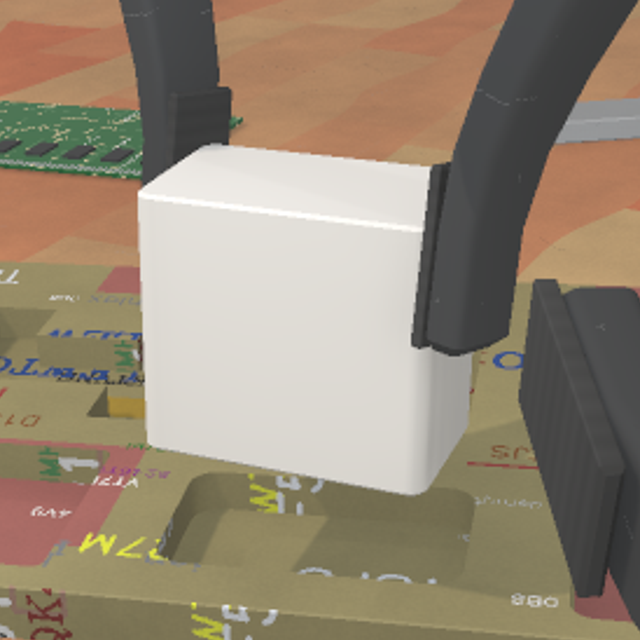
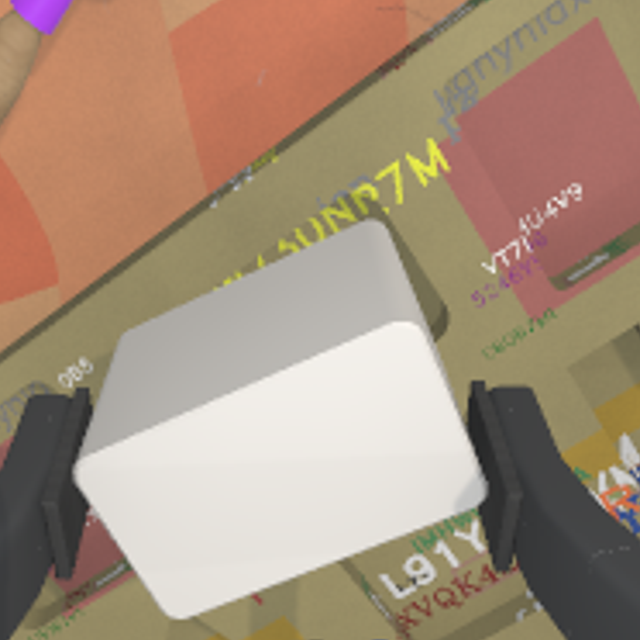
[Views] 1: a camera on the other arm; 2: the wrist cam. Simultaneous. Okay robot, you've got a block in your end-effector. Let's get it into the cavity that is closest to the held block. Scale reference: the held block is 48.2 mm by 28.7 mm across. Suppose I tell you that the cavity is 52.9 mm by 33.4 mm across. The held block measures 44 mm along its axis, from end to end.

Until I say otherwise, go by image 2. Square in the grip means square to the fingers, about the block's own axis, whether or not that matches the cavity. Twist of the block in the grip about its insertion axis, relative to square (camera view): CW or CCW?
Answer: CCW

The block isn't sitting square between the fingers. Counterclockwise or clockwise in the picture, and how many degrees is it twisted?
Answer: Counterclockwise, 24°

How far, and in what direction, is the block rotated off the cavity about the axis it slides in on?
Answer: 10 degrees clockwise

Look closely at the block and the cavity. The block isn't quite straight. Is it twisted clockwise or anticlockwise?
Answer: clockwise
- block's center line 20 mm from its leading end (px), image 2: (280, 404)

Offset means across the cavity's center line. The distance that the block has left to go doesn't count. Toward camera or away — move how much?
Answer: 6.0 mm away from the camera.

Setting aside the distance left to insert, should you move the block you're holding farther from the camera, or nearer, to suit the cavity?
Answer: Farther
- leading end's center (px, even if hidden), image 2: (279, 351)

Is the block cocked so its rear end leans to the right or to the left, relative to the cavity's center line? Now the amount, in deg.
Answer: 1° left
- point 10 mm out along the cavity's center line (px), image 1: (317, 473)
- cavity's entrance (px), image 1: (318, 524)
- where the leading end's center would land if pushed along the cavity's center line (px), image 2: (276, 308)
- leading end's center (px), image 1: (307, 435)
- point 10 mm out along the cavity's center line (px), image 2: (297, 357)
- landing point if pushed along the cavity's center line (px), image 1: (309, 543)

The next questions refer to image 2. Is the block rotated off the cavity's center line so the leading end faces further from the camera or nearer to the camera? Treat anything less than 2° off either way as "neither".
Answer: neither
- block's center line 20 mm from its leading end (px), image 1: (309, 324)
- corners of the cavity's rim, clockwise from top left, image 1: (195, 470), (478, 490), (460, 586), (149, 559)
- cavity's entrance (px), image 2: (295, 337)

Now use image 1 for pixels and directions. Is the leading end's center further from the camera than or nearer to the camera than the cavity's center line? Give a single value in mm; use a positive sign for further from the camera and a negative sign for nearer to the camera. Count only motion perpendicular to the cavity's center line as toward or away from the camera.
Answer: -6.6

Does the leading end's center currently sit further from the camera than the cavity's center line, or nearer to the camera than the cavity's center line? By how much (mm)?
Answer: 6.6 mm nearer

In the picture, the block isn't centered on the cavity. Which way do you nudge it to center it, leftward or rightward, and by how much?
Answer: Rightward, 1.6 mm

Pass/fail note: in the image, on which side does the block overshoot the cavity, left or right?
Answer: Left
